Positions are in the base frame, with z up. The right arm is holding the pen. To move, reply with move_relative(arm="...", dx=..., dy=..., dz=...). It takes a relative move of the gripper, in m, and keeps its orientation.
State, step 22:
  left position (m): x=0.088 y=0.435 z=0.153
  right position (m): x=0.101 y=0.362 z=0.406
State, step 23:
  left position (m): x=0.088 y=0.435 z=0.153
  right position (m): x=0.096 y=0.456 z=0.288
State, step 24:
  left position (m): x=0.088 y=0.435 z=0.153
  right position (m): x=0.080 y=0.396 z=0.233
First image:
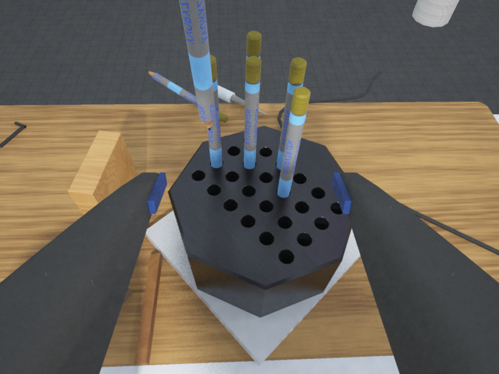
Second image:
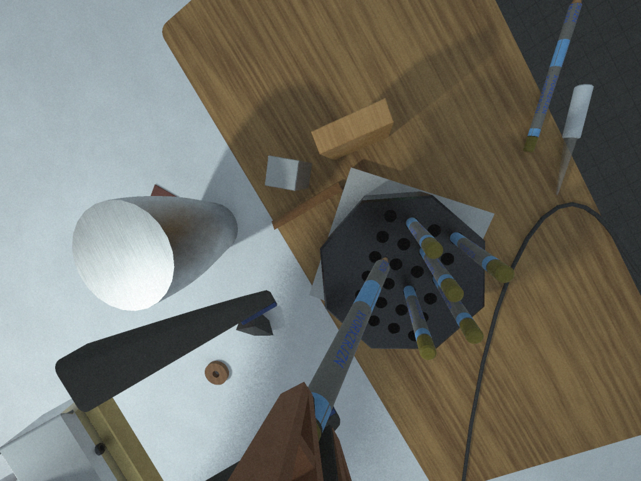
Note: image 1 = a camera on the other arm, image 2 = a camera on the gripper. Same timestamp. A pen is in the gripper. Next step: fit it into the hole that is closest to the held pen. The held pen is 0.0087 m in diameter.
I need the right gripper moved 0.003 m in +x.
move_relative(arm="right", dx=0.003, dy=0.000, dz=0.000)
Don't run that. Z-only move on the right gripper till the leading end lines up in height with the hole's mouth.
move_relative(arm="right", dx=0.000, dy=0.000, dz=-0.060)
